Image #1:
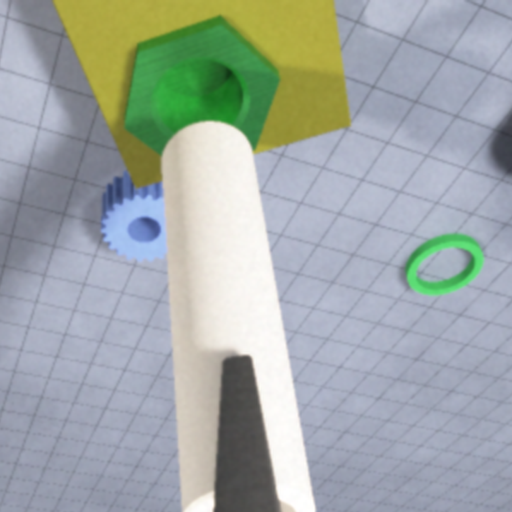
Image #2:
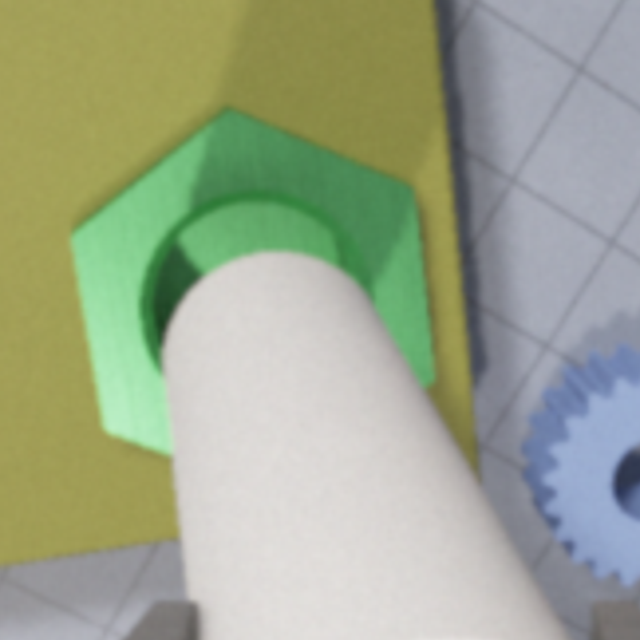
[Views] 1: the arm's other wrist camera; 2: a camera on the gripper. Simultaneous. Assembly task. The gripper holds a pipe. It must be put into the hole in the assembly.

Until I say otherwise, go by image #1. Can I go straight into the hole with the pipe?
Yes. It's lined up and straight, so slide it straight in.
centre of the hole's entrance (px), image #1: (200, 104)
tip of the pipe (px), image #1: (207, 162)
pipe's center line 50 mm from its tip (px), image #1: (223, 304)
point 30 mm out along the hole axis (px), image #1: (208, 173)
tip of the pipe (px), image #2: (277, 366)
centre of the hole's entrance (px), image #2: (258, 311)
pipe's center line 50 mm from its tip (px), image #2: (330, 525)
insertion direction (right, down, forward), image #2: [-0.15, -0.40, 0.91]
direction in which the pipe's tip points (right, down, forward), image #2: [-0.14, -0.39, 0.91]
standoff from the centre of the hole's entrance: 25.7 mm
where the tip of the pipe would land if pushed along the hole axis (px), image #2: (258, 310)
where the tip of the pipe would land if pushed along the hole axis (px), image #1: (200, 104)
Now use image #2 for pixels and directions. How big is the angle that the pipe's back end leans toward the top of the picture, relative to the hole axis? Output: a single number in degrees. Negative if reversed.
0
